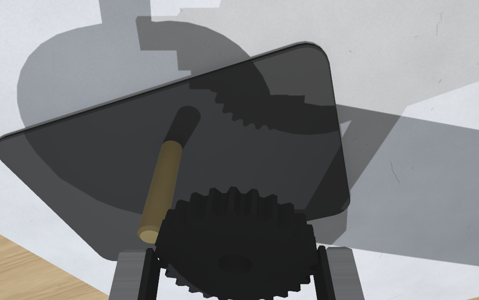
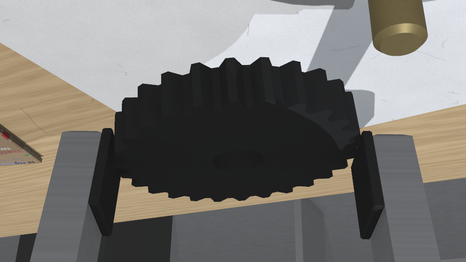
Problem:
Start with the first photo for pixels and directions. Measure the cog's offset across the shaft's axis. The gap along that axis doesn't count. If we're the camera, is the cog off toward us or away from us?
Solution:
toward us
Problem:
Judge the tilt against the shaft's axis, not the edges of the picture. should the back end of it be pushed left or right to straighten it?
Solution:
right
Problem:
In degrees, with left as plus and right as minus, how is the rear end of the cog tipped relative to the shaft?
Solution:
+5°
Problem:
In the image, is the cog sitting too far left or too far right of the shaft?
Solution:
Right
